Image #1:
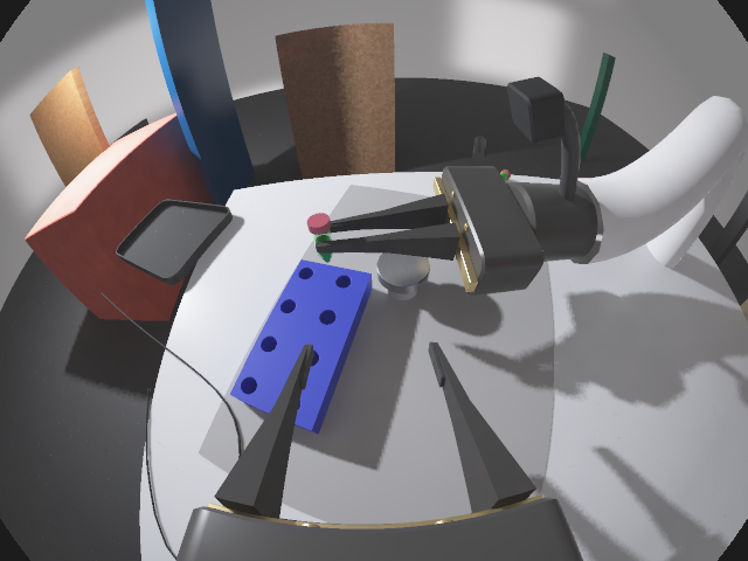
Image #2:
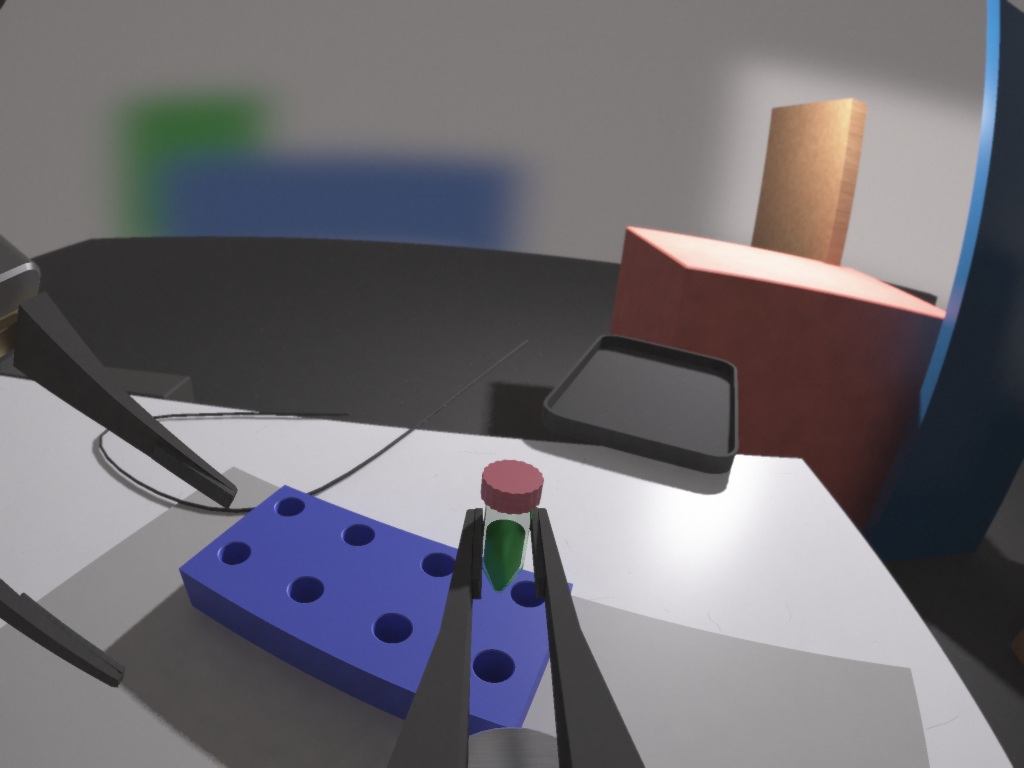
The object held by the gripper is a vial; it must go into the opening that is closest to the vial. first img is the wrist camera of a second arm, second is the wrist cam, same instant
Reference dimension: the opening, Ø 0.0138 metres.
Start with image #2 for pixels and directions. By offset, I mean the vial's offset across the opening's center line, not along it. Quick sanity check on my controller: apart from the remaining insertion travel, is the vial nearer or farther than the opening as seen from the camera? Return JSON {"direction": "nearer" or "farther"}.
{"direction": "farther"}
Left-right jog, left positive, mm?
-1.5 mm
